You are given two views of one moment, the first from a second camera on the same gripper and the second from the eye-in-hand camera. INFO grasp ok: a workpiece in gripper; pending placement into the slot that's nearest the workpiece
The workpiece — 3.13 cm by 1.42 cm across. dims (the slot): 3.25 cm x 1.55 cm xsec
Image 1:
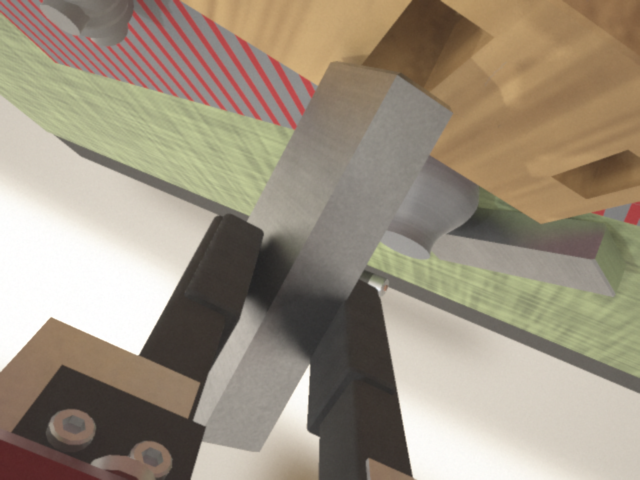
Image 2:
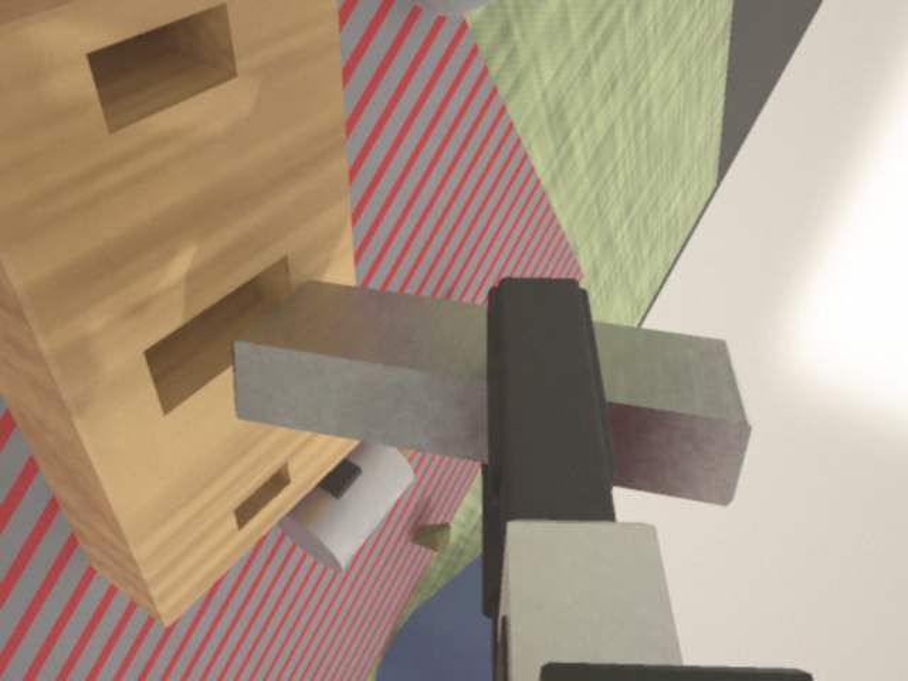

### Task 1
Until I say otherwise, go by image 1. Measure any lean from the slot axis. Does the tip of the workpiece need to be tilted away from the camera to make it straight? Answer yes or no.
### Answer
yes

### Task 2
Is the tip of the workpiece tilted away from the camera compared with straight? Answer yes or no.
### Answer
no

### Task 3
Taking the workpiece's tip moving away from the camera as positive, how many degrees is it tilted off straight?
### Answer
-22.1°

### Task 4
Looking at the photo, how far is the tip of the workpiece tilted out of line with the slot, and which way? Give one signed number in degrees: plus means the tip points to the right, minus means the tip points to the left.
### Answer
1.6°

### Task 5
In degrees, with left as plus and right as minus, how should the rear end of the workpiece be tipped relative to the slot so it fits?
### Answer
-1.6°

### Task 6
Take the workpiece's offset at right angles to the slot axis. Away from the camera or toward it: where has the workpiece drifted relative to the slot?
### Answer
Away from it

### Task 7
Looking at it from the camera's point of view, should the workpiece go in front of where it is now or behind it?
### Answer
front

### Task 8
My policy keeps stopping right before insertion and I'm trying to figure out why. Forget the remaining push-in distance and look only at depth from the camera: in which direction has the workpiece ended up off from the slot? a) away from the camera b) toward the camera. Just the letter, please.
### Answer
a

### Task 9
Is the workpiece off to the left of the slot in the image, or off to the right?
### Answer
It's off to the left.

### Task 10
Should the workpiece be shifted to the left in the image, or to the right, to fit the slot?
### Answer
It should be shifted to the right.
